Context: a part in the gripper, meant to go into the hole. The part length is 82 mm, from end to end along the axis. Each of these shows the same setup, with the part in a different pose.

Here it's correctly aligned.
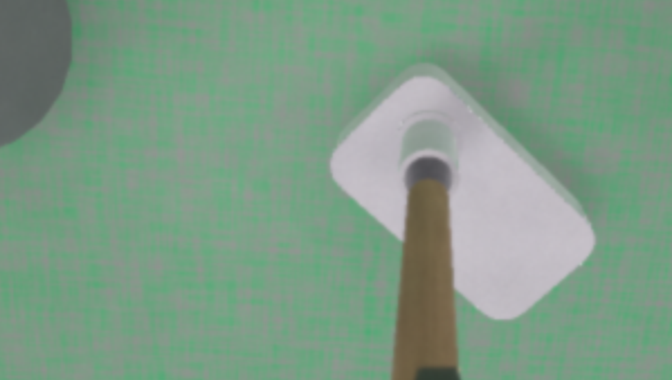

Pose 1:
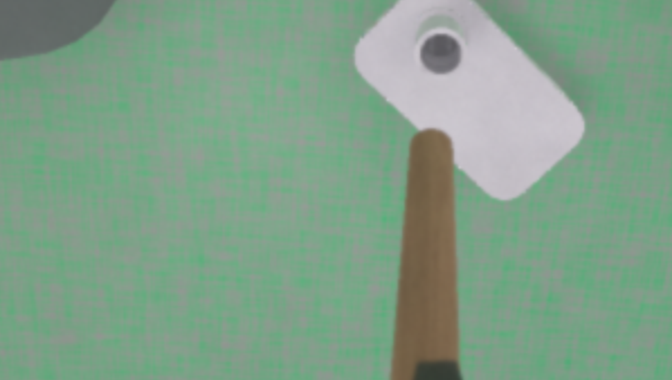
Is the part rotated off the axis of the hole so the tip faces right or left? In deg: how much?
right, 1 deg
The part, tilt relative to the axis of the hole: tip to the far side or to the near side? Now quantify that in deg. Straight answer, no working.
near side, 11 deg
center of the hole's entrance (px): [441, 54]
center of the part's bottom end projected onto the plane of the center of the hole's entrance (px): [431, 88]

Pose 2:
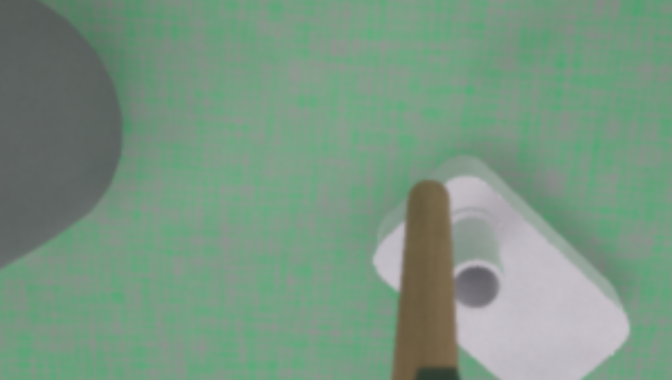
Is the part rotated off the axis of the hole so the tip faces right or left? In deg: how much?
0 deg
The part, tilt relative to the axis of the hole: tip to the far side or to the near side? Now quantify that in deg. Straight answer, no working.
0 deg
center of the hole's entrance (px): [476, 287]
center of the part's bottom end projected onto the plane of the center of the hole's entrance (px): [429, 183]

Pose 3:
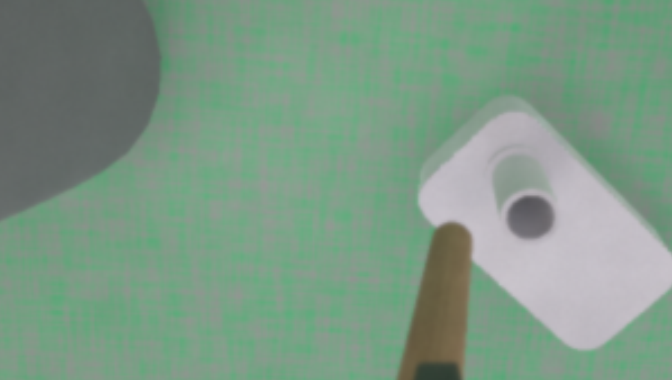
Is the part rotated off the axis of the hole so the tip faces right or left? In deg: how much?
right, 3 deg
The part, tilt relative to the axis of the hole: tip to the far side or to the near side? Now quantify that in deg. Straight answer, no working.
far side, 10 deg
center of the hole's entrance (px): [530, 217]
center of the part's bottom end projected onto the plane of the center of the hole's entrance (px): [451, 222]
